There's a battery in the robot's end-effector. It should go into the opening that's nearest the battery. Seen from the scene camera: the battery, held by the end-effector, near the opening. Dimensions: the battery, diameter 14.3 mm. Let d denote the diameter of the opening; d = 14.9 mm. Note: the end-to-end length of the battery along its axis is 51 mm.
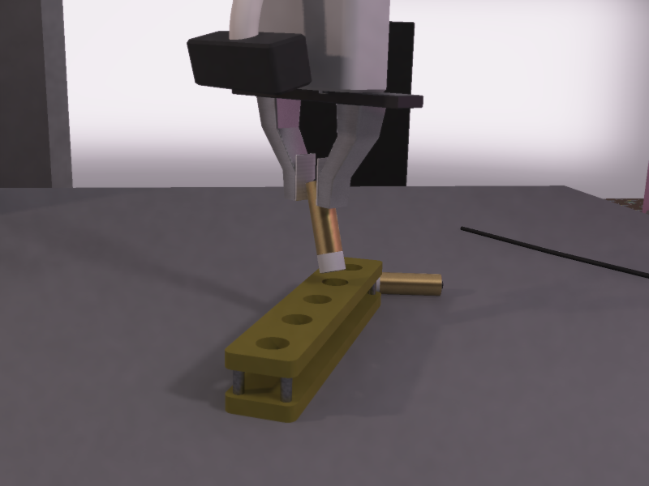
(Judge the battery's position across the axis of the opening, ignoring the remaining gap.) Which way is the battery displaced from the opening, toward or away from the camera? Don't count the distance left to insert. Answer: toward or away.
toward
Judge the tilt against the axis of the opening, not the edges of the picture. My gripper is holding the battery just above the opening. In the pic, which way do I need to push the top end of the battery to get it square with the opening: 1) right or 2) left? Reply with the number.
1
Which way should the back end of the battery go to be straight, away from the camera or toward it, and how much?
Toward the camera, 15 degrees.
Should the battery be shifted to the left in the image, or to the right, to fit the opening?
It should be shifted to the right.
